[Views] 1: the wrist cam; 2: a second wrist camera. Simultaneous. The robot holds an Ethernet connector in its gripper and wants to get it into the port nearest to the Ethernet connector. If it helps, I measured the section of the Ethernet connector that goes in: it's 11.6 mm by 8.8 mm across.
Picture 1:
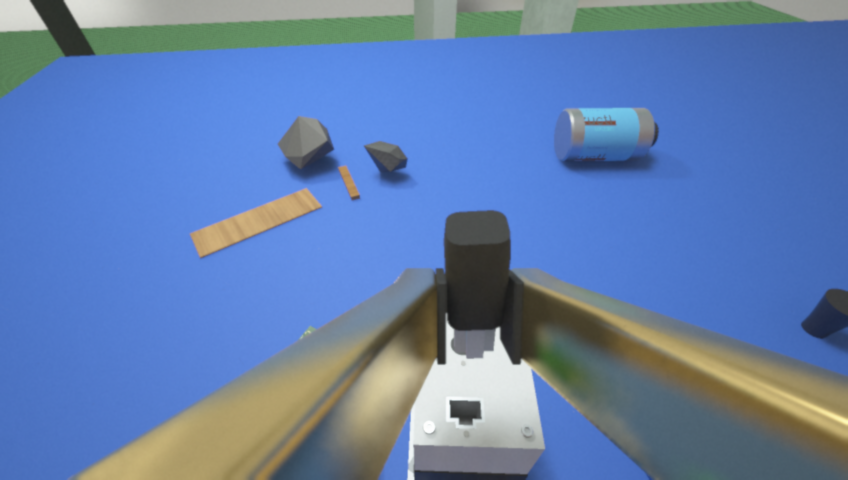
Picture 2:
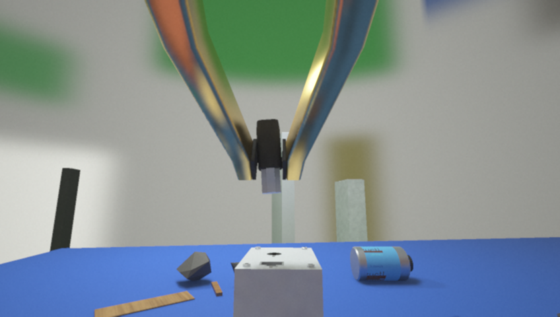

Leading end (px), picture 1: (473, 342)
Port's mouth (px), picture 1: (465, 409)
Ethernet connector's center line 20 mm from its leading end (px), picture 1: (474, 301)
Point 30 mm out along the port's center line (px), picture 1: (472, 372)
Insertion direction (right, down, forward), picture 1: [0.00, 0.70, 0.71]
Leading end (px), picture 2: (271, 193)
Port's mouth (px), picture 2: (271, 263)
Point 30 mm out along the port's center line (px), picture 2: (272, 209)
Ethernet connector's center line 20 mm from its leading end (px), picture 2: (270, 161)
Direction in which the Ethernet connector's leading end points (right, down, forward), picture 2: [0.07, 0.97, -0.23]
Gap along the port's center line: 39.8 mm
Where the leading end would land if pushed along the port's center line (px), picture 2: (271, 261)
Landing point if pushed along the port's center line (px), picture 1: (463, 396)
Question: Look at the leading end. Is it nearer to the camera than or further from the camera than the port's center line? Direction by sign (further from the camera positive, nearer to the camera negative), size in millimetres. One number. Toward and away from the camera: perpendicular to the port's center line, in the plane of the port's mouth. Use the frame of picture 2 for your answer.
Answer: +4.7
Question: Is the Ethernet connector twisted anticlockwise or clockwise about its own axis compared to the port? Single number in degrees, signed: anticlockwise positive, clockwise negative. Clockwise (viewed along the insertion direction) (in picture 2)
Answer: +2
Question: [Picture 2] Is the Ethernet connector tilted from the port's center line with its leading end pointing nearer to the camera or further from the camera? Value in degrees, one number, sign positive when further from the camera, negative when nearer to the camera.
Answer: -3
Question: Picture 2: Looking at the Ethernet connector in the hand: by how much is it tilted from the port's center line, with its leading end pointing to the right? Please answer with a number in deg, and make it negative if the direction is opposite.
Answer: +4
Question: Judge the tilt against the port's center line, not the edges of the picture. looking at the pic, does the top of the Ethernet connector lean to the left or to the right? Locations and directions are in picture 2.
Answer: left
